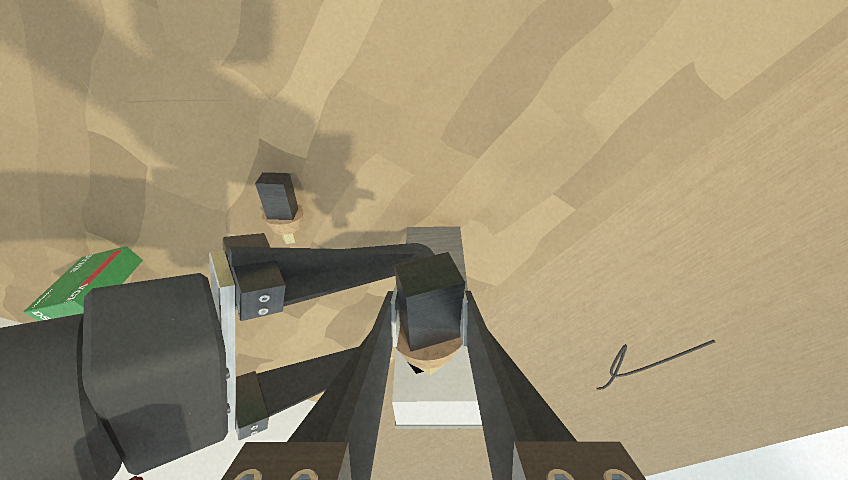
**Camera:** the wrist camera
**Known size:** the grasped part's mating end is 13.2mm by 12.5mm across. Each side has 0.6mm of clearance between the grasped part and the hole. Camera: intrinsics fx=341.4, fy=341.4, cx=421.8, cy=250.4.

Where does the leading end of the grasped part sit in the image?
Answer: (429, 363)
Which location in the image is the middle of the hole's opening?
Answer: (420, 362)
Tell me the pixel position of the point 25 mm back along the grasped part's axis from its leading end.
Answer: (429, 335)
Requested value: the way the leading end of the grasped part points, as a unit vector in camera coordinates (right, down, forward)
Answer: [0.02, 0.74, 0.68]
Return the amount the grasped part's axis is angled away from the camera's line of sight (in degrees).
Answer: 29
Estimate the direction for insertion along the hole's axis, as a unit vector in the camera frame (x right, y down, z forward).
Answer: [0.02, 0.74, 0.68]
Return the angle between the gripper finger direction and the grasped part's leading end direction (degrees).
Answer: 62
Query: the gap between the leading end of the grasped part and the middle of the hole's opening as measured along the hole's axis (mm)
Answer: 17.1
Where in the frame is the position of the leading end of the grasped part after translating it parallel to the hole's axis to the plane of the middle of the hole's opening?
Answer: (429, 379)
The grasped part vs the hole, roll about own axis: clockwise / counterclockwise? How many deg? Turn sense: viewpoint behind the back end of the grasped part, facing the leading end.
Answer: 18° counterclockwise
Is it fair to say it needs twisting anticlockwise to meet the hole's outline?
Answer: No
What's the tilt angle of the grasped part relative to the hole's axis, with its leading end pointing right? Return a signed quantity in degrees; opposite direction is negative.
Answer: 0
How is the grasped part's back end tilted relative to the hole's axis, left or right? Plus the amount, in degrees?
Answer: 0°
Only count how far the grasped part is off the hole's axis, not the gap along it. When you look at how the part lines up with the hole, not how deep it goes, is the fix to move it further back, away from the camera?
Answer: Yes
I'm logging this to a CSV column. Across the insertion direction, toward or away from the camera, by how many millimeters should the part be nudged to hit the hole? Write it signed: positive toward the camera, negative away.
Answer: -10.4
